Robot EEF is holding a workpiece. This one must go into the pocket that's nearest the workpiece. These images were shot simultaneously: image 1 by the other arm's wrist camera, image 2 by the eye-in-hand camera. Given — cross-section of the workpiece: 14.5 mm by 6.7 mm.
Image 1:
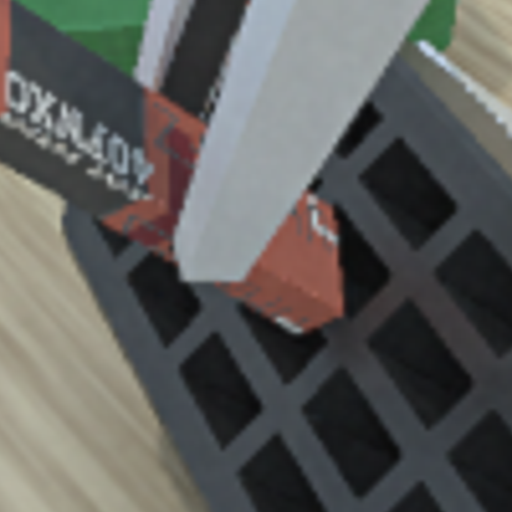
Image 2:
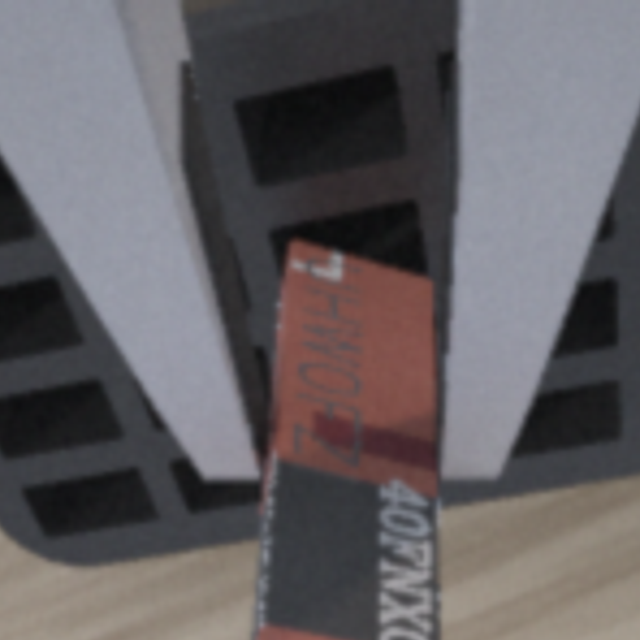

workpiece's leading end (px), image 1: x=315, y=270
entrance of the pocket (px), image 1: x=343, y=259
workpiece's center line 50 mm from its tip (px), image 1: x=9, y=82
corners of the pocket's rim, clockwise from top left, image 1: x=336, y=199, x=394, y=276, x=350, y=321, x=294, y=243
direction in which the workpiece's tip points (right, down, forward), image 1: [0.66, 0.43, 0.61]
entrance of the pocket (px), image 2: x=349, y=252
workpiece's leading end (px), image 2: x=355, y=294
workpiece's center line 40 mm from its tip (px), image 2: x=347, y=562
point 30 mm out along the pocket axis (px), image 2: x=342, y=440
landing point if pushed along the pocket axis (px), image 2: x=355, y=283
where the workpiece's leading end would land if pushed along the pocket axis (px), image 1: x=325, y=276

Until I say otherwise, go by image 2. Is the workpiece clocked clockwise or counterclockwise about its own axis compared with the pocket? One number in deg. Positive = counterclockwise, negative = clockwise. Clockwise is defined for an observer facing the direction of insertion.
-26.6

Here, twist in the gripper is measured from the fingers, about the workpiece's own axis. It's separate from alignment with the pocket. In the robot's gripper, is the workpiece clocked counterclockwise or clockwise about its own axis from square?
clockwise

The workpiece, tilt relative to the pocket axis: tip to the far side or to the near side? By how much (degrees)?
near side, 0.1 degrees

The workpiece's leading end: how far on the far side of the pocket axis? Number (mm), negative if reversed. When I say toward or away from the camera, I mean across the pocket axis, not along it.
3

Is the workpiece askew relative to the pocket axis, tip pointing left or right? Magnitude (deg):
left, 0.1 degrees
